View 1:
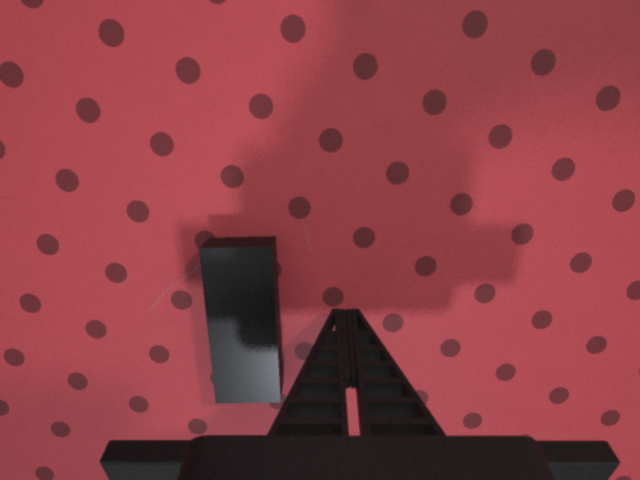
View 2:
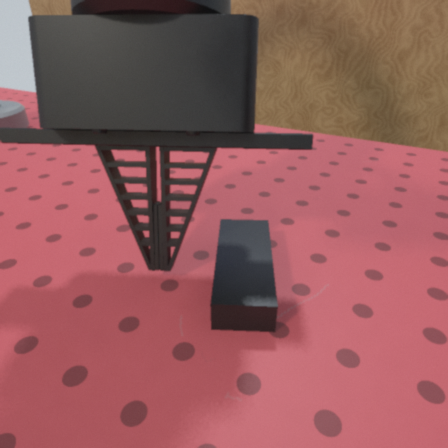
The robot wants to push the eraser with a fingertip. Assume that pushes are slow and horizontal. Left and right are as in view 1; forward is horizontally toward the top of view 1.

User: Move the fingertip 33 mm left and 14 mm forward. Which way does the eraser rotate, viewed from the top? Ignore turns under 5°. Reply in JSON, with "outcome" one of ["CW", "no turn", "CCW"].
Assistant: {"outcome": "CCW"}

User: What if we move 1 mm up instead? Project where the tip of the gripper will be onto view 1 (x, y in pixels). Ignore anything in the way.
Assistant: (345, 315)

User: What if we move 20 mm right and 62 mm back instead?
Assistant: (391, 452)

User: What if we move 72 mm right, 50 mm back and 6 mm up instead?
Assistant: (530, 439)

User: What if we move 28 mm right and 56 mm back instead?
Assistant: (411, 440)
